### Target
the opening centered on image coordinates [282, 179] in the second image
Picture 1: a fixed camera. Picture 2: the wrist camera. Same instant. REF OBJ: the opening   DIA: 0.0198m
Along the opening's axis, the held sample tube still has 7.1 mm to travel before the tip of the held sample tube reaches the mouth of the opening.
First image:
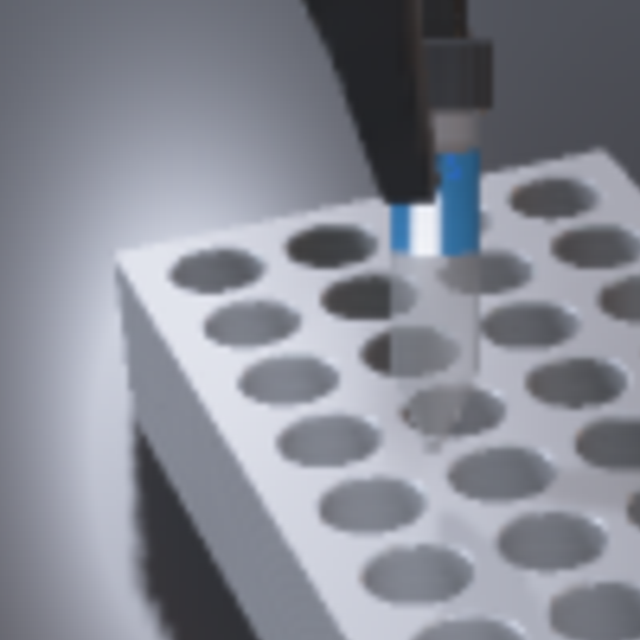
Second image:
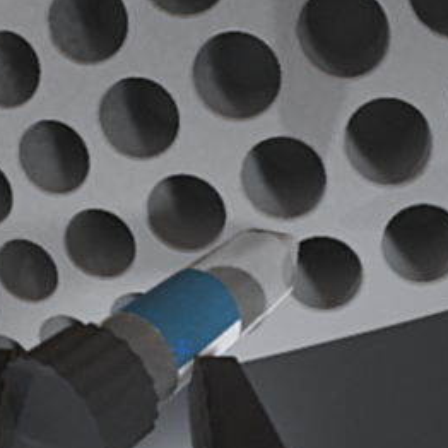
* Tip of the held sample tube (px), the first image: [433, 448]
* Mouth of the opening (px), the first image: [502, 472]
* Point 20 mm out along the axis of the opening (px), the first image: [496, 379]
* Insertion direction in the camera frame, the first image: [0.05, 0.88, 0.46]
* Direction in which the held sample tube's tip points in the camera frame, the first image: [-0.01, 0.99, 0.14]
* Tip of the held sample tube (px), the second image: [290, 242]
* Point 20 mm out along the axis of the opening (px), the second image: [272, 213]
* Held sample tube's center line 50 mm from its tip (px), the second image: [157, 343]
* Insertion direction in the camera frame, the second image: [0.38, -0.48, 0.79]
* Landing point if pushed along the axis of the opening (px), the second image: [293, 229]
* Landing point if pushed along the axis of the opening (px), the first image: [435, 480]
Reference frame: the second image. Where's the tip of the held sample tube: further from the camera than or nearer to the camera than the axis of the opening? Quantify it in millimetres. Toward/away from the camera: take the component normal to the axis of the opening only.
Further, 11 mm
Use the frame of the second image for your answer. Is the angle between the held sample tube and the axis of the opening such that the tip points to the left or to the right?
Right
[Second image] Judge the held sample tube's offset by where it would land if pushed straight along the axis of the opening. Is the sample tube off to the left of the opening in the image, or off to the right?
It's off to the right.
